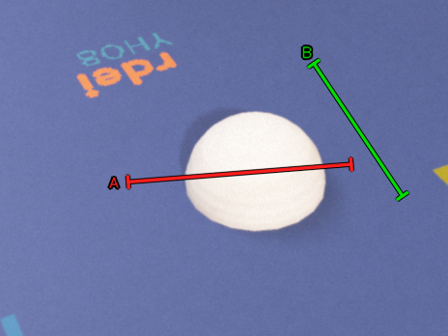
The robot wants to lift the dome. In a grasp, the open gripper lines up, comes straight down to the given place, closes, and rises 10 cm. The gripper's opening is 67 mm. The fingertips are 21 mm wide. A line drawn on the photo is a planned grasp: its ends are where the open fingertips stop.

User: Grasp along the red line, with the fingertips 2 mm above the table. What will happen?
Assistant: It's held firmly, and lifts cleanly.
